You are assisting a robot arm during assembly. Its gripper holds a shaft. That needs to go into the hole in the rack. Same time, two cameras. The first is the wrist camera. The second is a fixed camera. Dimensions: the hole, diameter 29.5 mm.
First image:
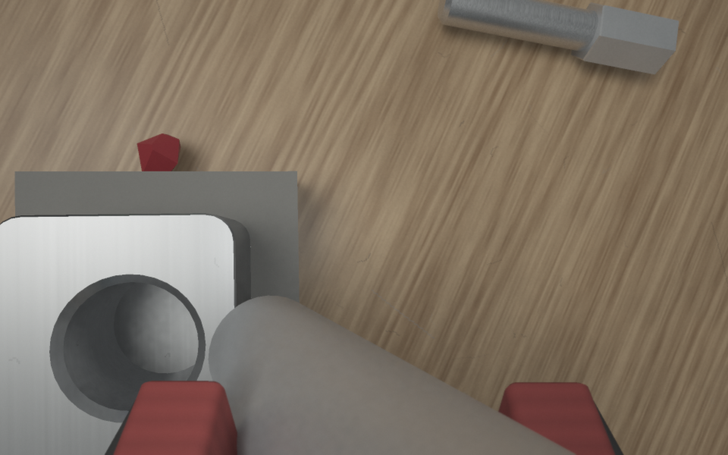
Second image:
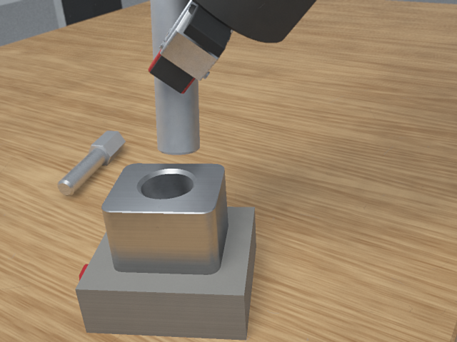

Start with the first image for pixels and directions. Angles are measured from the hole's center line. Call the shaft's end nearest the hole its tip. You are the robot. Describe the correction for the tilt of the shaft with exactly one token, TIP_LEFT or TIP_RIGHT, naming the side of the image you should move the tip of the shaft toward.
TIP_RIGHT
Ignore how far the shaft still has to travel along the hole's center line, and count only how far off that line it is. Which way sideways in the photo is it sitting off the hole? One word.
right
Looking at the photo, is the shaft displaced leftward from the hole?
No
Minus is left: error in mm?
30.9 mm
